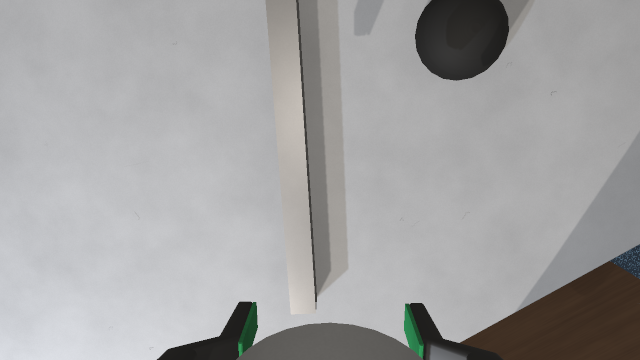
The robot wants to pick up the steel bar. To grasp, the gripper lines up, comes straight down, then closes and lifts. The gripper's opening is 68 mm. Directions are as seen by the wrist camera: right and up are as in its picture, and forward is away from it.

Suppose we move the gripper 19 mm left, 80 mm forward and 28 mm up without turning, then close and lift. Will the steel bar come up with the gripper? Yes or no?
No

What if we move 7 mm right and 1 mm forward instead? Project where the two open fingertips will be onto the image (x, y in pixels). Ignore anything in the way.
(273, 314) and (420, 315)

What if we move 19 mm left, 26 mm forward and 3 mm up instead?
(228, 291) and (356, 292)

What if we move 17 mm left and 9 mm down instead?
(220, 333) and (366, 334)

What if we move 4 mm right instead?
(266, 314) and (413, 316)

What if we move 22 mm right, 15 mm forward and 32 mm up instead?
(306, 240) and (441, 240)

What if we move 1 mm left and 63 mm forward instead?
(271, 279) and (379, 279)

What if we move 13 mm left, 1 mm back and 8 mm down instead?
(228, 332) and (375, 334)
